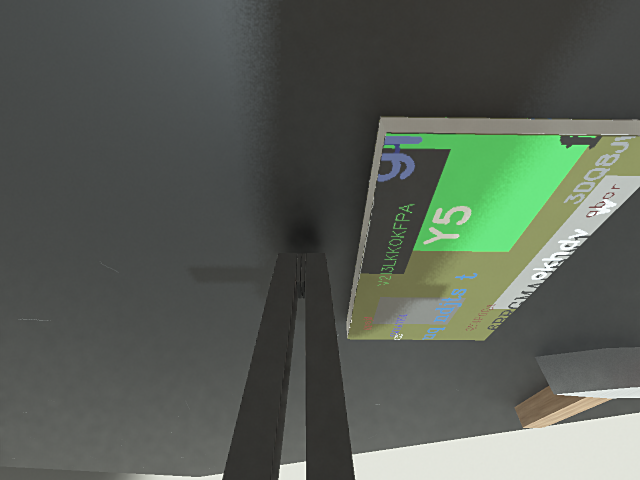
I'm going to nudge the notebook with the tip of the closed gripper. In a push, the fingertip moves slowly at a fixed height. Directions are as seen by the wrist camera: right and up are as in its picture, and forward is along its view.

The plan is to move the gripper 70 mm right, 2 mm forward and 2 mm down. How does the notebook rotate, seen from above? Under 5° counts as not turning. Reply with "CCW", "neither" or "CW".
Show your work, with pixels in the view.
The push goes from (302, 262) to (440, 267).
In the view, it goes mostly right.
The center of mass is at (450, 266).
The push's line passes through the center of mass.
Pushing right, through the center of mass, slides it with almost no turn.
Answer: neither
